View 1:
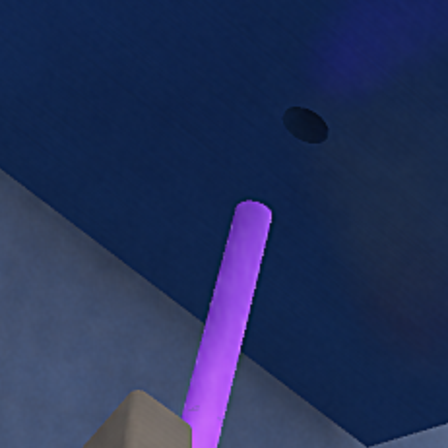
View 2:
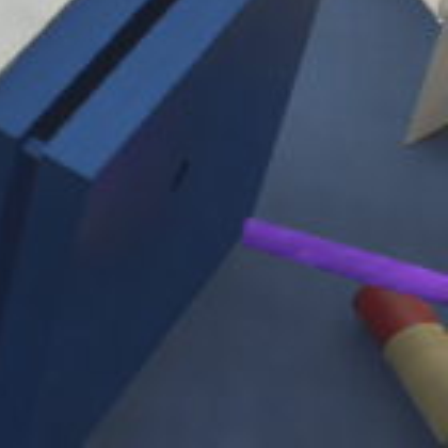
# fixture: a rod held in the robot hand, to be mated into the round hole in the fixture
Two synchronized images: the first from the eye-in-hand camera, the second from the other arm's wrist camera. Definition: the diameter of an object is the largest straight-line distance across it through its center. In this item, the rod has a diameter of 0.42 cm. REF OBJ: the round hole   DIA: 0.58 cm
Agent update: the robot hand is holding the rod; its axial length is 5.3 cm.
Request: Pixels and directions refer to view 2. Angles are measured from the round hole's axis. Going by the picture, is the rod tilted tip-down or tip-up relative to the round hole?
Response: tip-down
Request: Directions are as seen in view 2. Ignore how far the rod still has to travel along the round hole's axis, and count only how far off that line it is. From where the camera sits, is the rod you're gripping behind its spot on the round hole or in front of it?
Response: Behind
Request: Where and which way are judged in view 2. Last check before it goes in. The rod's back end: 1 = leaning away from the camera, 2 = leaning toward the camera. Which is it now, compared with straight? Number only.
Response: 1
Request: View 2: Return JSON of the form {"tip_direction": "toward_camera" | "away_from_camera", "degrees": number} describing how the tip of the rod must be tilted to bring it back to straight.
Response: {"tip_direction": "away_from_camera", "degrees": 2}
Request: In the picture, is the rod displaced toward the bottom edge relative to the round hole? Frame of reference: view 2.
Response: Yes
